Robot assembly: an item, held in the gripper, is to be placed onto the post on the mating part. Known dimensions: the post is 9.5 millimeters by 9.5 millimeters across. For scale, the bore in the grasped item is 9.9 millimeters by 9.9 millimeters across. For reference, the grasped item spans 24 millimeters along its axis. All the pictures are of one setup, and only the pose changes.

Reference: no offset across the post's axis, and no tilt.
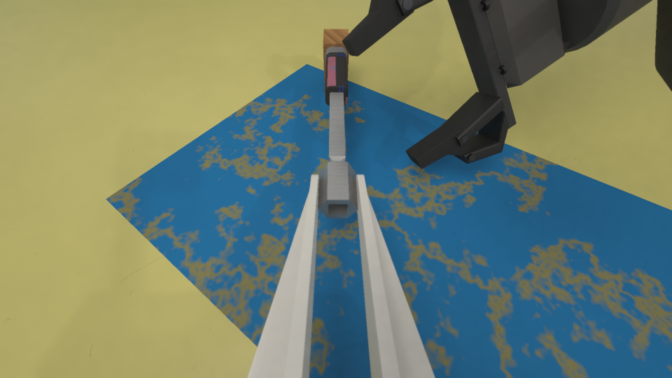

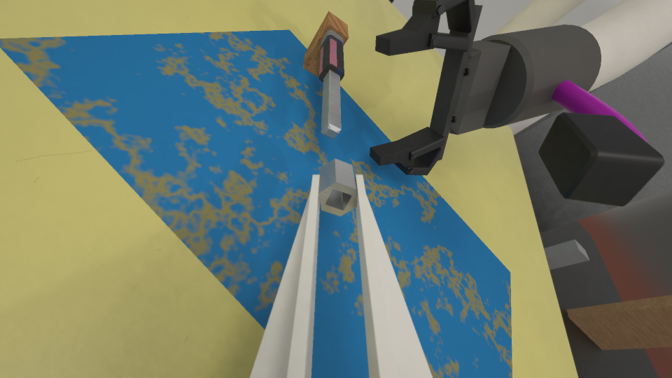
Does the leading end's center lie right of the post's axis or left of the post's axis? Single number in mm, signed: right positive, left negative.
3.5
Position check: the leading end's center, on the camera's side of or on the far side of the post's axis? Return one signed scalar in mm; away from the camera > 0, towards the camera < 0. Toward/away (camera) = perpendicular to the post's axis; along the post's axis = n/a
1.8
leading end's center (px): [336, 174]

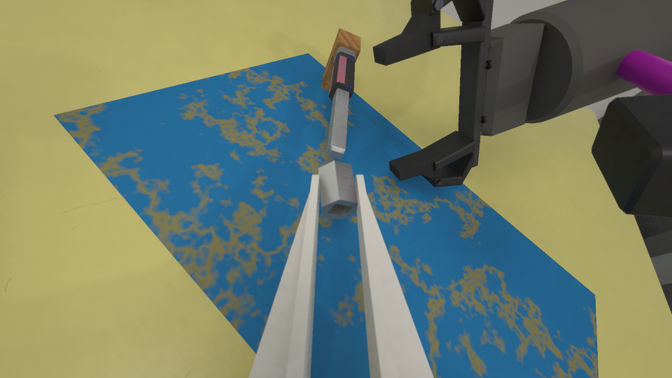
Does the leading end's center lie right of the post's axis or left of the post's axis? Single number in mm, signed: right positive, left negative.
0.7
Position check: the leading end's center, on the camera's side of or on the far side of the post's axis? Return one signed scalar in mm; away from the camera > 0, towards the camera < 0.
-3.0
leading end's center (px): [335, 171]

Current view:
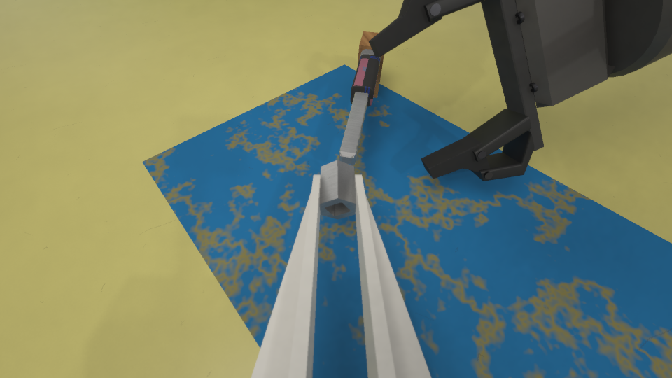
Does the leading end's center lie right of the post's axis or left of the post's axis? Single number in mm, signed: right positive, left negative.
-3.5
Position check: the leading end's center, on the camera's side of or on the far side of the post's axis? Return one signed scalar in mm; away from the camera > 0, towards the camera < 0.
-0.4
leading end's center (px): [337, 172]

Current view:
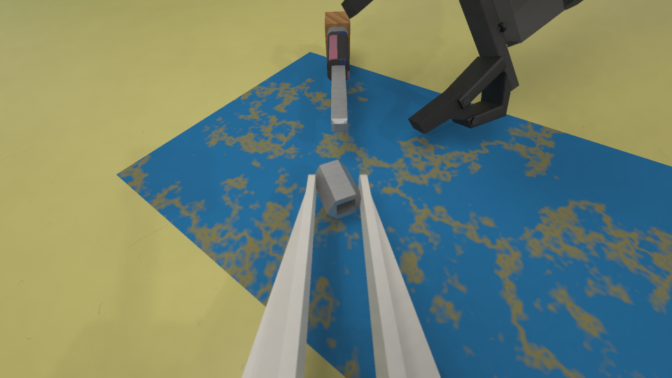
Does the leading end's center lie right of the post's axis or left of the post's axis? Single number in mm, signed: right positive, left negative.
-5.6
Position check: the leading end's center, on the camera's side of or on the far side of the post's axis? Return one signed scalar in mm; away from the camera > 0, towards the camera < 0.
11.9
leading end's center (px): [329, 172]

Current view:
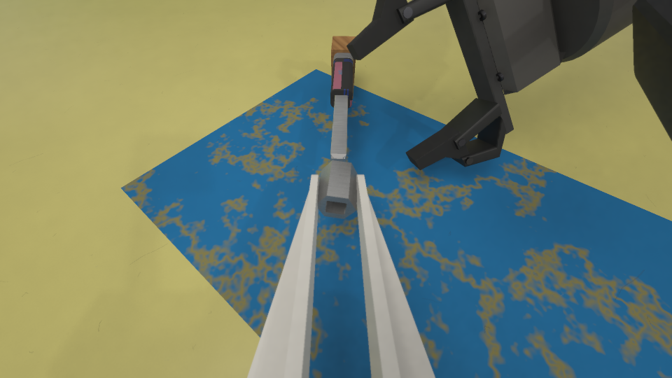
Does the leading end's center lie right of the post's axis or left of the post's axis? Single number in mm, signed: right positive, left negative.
1.3
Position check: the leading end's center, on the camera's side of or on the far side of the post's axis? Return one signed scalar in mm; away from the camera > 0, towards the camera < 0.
-4.0
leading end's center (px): [340, 172]

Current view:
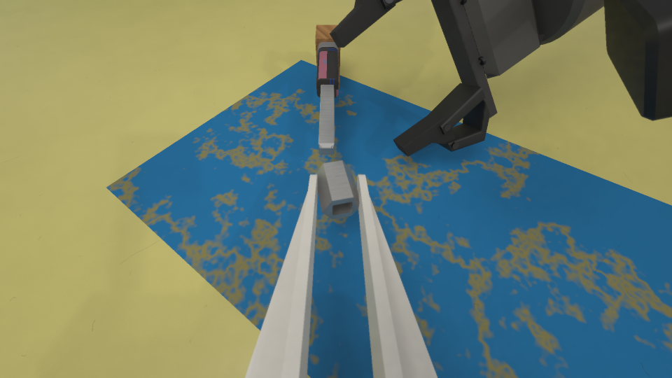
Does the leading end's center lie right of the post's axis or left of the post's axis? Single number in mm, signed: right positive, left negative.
3.5
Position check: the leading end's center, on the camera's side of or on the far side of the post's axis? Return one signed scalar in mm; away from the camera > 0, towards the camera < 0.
-1.4
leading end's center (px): [332, 172]

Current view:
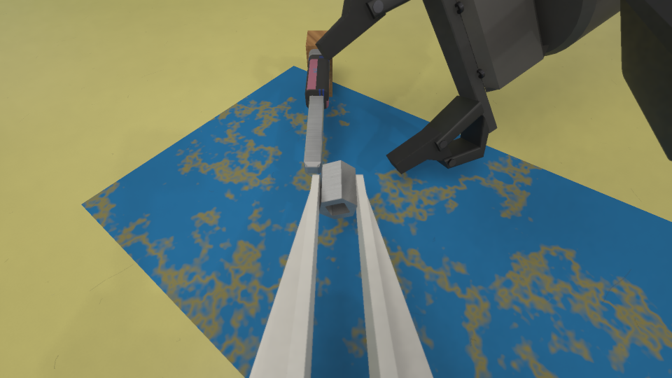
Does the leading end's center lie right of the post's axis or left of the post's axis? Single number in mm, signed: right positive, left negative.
13.5
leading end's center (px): [337, 172]
